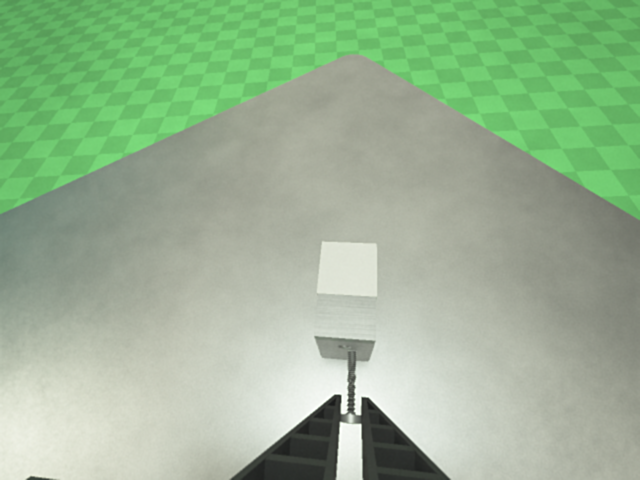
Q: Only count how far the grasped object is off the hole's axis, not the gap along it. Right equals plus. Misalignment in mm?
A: 3 mm

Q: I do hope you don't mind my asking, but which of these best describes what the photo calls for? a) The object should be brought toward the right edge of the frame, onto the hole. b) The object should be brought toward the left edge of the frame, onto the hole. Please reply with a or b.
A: b

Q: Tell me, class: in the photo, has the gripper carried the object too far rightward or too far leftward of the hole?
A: It has carried it too far rightward.

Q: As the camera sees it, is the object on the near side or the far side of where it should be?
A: the far side

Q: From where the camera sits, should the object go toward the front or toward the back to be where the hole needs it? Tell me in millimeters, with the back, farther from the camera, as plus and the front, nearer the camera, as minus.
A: -4 mm
